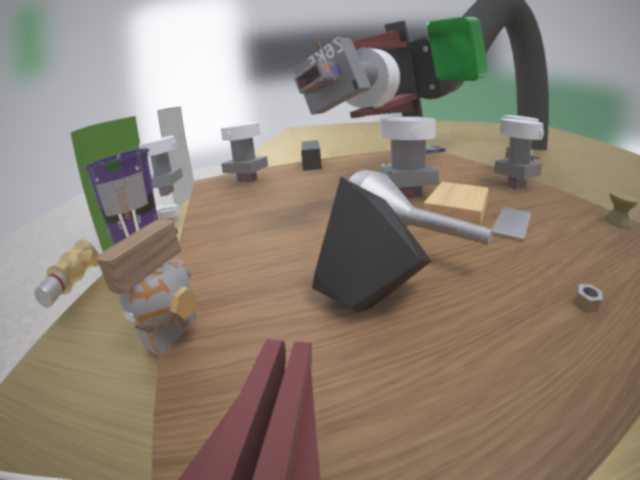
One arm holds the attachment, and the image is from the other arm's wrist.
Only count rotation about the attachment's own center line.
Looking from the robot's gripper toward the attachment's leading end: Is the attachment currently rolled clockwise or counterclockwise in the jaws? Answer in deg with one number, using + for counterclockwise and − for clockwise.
-17

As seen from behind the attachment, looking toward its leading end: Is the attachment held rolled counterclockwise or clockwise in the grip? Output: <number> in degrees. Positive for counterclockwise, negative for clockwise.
-17

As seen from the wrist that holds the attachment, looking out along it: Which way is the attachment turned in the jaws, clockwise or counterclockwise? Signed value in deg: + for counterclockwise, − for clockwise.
-17

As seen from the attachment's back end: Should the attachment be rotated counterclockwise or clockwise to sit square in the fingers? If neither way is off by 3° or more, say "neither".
counterclockwise
